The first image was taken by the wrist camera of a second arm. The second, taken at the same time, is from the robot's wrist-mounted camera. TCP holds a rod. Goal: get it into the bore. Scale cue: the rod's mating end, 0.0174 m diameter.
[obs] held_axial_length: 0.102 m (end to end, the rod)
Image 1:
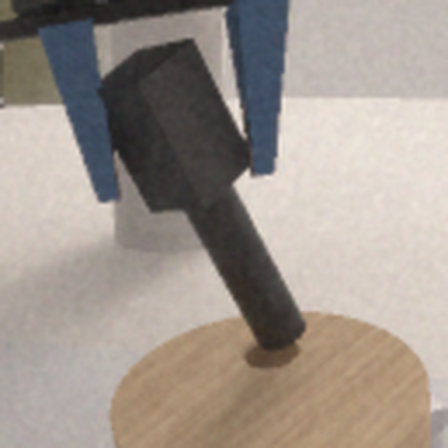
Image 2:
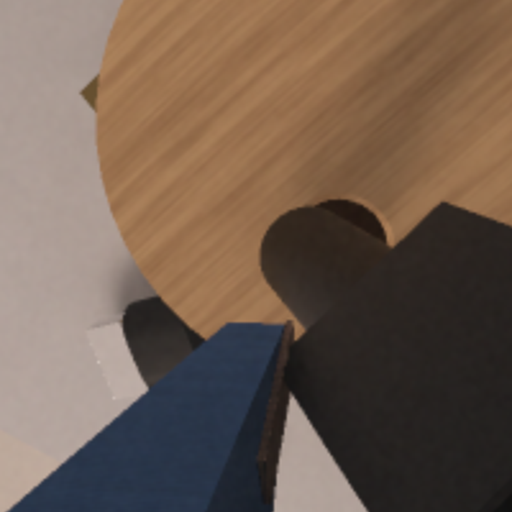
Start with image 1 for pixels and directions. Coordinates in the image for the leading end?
[282, 334]
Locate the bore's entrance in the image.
[269, 352]
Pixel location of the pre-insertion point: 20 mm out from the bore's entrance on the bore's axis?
[263, 299]
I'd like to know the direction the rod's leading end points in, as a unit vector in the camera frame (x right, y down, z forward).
[0.37, 0.73, 0.58]
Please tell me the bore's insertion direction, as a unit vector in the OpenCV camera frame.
[0.05, 0.84, 0.54]
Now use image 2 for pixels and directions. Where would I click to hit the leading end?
[308, 255]
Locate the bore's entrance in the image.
[339, 247]
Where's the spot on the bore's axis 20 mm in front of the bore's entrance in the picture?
[328, 273]
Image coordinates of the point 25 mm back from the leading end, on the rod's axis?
[346, 288]
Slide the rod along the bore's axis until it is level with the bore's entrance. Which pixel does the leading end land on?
[311, 248]
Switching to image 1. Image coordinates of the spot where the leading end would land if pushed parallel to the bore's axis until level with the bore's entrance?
[284, 349]
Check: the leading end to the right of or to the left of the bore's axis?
Right
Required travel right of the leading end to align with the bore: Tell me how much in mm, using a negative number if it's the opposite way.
-5
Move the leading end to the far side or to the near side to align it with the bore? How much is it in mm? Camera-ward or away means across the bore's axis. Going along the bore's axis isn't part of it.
1 mm to the near side
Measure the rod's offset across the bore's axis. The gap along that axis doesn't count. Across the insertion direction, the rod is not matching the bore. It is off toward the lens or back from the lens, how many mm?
Back from the lens, 1 mm.
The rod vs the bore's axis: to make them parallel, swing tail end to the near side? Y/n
No
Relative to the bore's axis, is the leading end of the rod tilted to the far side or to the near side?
Far side
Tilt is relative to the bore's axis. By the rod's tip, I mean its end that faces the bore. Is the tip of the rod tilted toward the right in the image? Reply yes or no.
yes
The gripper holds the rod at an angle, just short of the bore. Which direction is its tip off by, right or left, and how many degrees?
Right, 20 degrees
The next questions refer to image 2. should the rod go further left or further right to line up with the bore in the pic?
further right
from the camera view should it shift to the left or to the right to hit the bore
to the right
